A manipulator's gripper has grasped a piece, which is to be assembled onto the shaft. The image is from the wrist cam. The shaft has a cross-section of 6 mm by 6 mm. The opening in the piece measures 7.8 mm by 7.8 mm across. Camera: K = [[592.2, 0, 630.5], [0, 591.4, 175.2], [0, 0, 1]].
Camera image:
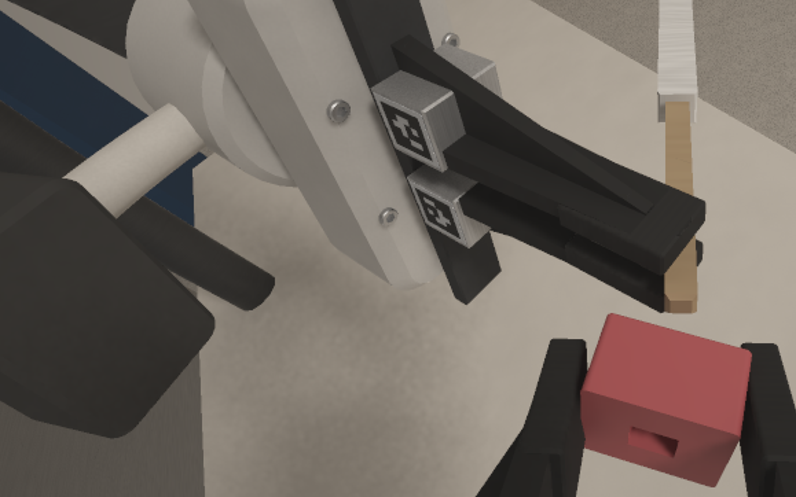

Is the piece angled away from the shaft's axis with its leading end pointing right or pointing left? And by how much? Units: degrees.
Right, 13°
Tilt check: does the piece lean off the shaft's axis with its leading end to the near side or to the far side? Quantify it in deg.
Near side, 1°
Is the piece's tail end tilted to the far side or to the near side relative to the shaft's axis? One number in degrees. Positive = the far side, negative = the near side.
1
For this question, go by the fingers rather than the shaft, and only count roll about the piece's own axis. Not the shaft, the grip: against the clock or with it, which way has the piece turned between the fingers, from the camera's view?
with
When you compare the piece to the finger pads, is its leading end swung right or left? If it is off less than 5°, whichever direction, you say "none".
Right
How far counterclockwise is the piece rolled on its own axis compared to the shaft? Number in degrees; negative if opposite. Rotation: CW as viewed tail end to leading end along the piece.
-6
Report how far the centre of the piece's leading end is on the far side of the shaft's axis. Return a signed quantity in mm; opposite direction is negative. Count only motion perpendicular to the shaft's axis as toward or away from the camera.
2.2
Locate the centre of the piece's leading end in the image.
(671,364)
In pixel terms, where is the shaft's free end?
(680,307)
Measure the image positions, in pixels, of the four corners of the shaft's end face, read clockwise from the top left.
(669,300), (692,300), (691,313), (669,313)
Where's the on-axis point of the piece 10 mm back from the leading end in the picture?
(657,419)
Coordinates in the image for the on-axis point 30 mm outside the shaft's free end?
(684,479)
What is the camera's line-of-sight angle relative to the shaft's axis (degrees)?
56°
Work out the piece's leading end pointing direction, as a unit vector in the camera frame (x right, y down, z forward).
[0.26, -0.69, 0.68]
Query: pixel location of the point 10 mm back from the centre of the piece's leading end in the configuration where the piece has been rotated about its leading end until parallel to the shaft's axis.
(671,421)
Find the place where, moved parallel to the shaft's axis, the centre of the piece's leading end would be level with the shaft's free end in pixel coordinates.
(671,313)
